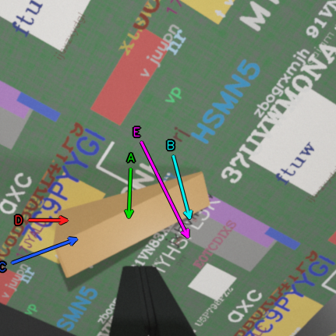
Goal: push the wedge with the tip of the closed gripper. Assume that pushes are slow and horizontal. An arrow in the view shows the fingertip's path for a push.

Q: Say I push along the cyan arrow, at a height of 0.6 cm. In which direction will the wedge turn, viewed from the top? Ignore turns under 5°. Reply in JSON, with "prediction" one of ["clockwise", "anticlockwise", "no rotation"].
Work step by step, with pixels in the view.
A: The push goes from (173, 156) to (189, 217).
In the view, it goes mostly down.
The center of mass is at (113, 223). Projected to the push's height, it's at (113, 216).
The push's line passes right of the center of mass.
Pushing down, right of the center of mass, turns it clockwise.
Answer: {"prediction": "clockwise"}
